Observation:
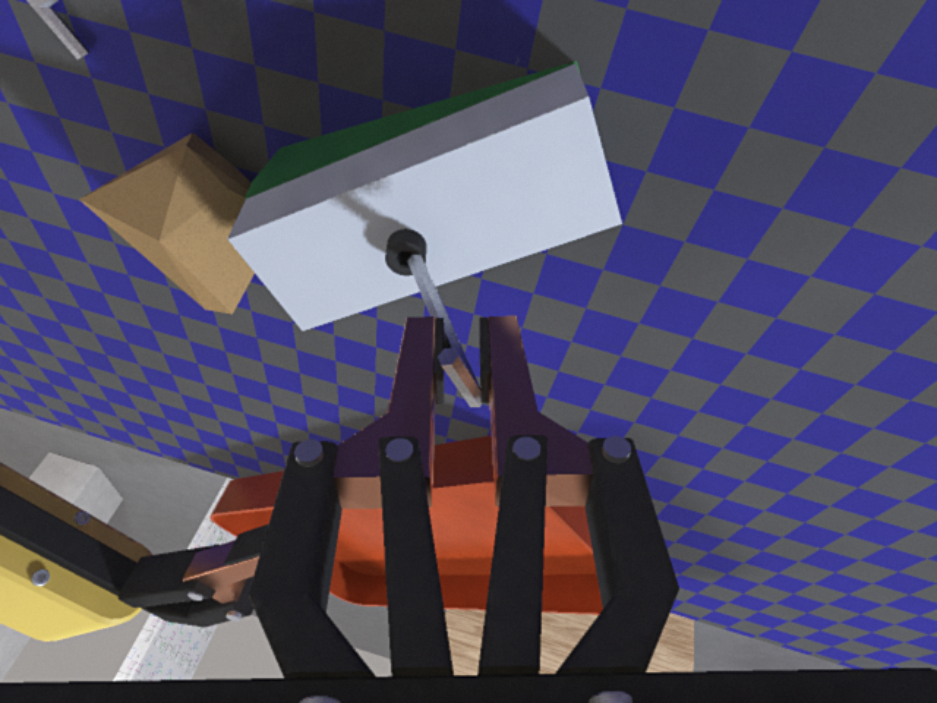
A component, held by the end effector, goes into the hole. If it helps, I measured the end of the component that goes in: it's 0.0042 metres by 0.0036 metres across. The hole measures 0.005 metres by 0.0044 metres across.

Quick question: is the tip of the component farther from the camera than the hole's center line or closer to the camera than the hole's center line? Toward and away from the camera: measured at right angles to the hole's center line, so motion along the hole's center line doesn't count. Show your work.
Tip at [415, 259], hole at [405, 259]
Gap along the axis ≈ 0.7 mm
Pushed straight in, it lands at [415, 258]
Its miss has a component of 2.4 px closer to the camera
Scale that way ≈ 3.26 px/mm
Offset = 2.4 / 3.26 = 0.7 mm
=> Closer
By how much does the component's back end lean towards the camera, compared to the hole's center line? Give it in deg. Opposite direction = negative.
-3
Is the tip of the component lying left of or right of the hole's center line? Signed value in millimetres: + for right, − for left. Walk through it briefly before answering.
Tip at [415, 259], hole at [405, 259]
Gap along the axis ≈ 0.7 mm
Pushed straight in, it lands at [415, 258]
Its miss has a component of 9.6 px right
Scale that way ≈ 4.0 px/mm
Offset = 9.6 / 4.0 = 2.4 mm
=> 2.4
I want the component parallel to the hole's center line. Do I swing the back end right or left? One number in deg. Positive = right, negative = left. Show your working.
Tip at [415, 259]
30 mm back along its center line: [452, 346]
If it were straight, that would be at [408, 342]
The difference has a component of 44.9 px right
At about 4.6 px/mm, that's 44.9 / 4.6 = 9.8 mm
Its back end leans asin(9.8 / 30) = 19° that way, so its tip points left
=> -19
